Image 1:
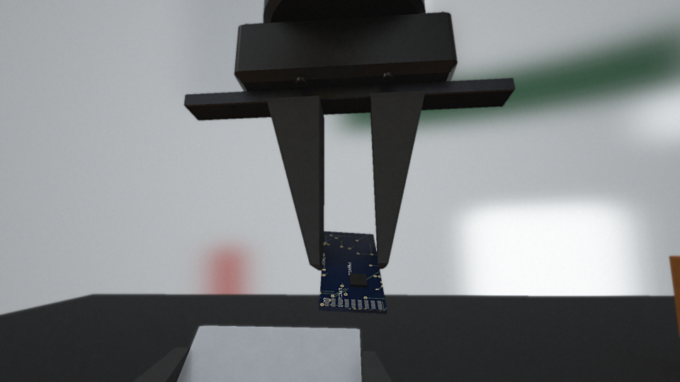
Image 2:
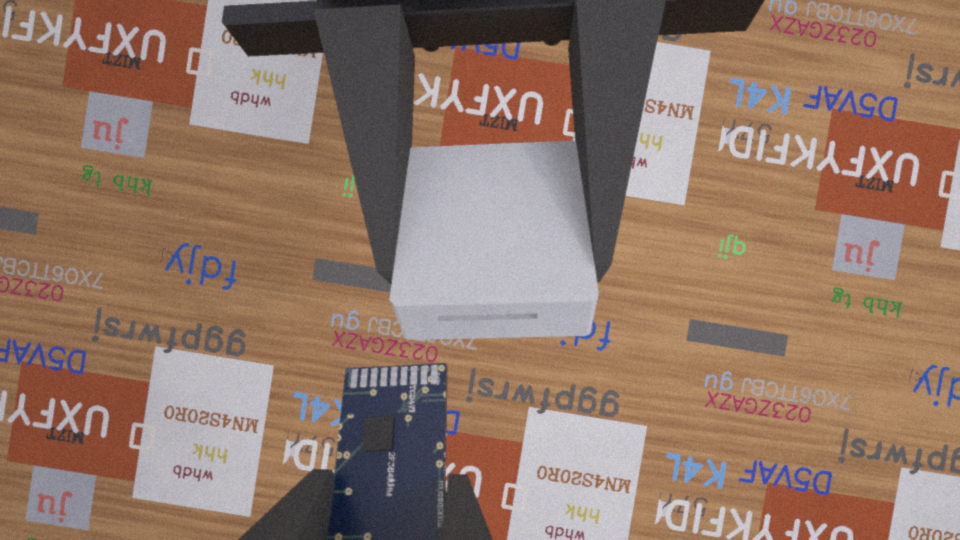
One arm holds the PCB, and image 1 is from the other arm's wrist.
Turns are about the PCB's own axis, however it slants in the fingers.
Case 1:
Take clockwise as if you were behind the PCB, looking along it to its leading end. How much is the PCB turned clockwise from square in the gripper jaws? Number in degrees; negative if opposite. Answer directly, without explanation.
-8
